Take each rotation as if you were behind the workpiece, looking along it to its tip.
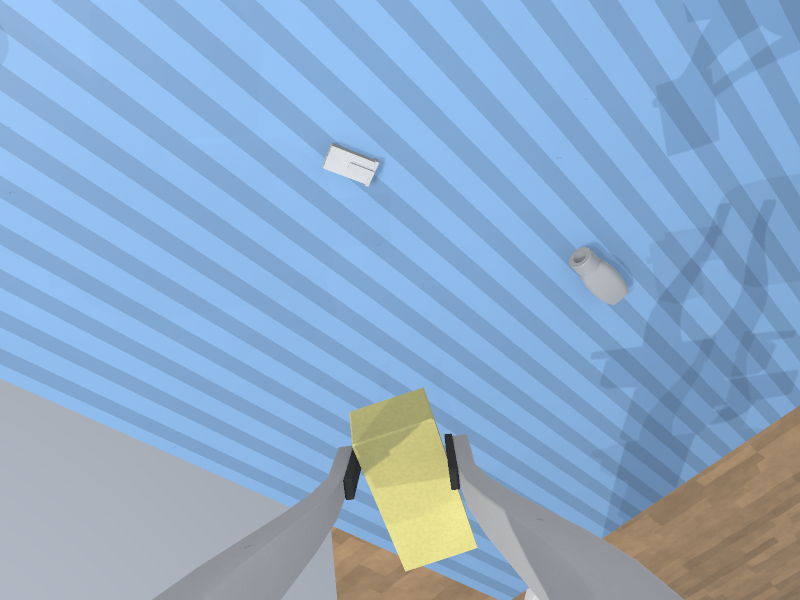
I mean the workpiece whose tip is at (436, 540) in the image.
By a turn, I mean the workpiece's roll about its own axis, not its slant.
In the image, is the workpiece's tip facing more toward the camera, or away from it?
Away

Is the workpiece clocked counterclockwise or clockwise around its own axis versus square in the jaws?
Counterclockwise

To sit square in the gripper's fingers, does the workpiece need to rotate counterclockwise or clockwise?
Clockwise
